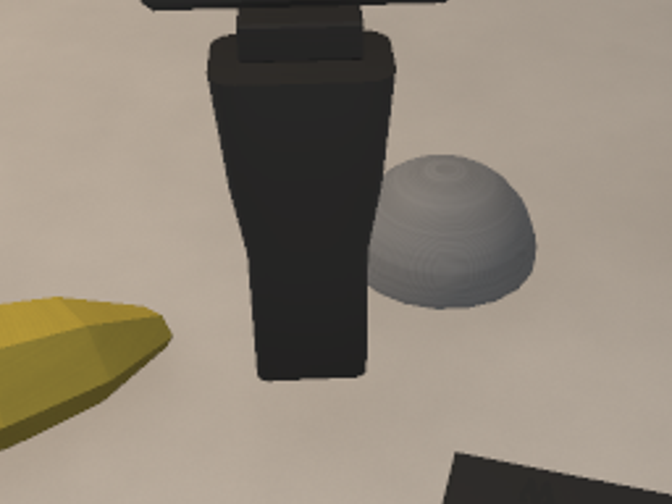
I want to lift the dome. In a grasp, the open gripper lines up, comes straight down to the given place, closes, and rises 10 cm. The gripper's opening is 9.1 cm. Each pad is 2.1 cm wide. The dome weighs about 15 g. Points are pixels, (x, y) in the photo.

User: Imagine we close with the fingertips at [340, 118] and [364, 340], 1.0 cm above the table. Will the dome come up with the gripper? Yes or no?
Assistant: No
